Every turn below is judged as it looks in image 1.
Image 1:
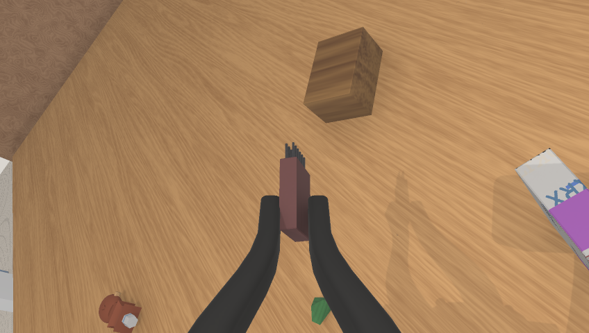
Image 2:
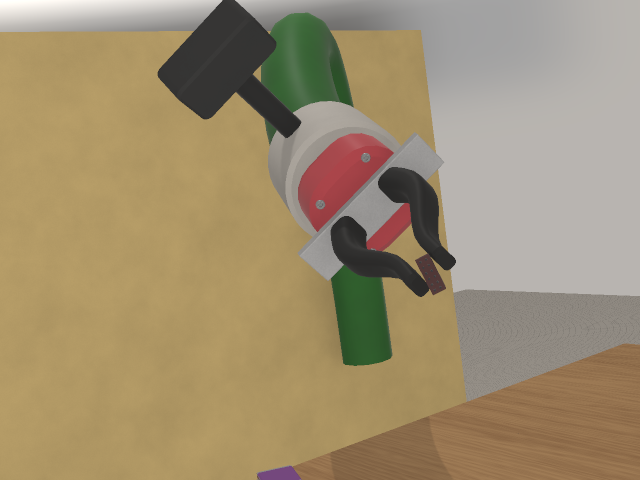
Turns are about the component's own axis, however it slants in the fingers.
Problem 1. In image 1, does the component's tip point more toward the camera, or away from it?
away

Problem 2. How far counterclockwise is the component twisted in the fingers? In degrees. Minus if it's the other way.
18
